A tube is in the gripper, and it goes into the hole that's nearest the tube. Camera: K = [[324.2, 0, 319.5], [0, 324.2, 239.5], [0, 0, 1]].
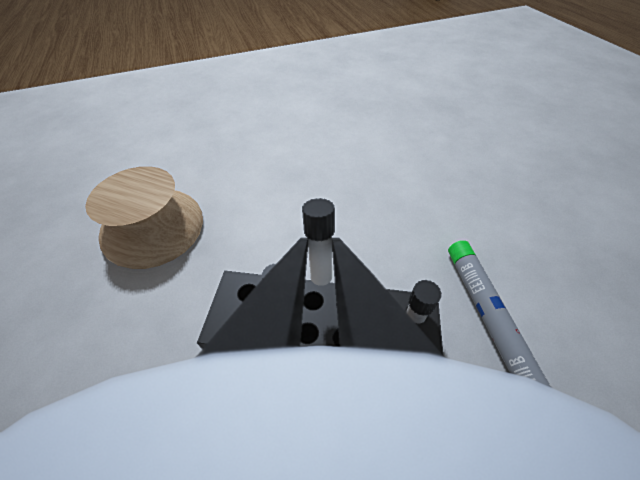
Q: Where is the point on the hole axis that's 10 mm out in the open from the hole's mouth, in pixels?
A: (312, 292)
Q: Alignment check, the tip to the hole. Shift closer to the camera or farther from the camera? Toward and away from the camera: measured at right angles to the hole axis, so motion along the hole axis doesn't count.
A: farther
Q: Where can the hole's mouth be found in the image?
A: (313, 300)
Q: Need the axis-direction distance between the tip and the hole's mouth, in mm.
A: 28
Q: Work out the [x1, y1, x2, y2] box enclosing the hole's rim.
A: [303, 291, 323, 310]
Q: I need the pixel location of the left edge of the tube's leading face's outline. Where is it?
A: (311, 278)
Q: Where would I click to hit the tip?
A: (321, 278)
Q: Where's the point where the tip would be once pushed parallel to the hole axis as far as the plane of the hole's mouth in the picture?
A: (322, 303)
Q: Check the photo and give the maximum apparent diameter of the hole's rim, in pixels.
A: 20
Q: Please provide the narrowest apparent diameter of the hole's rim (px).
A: 18
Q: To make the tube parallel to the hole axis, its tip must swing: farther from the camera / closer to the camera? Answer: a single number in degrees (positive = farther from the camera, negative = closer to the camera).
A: 11
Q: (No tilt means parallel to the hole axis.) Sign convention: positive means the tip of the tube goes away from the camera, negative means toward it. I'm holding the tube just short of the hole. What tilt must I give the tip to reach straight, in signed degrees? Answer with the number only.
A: 11
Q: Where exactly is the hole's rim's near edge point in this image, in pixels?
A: (313, 310)
